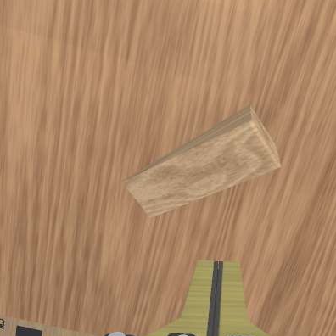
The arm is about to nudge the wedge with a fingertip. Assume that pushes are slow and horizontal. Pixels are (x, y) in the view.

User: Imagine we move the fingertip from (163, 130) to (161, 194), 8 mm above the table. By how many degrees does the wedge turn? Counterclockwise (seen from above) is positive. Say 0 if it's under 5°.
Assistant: 25
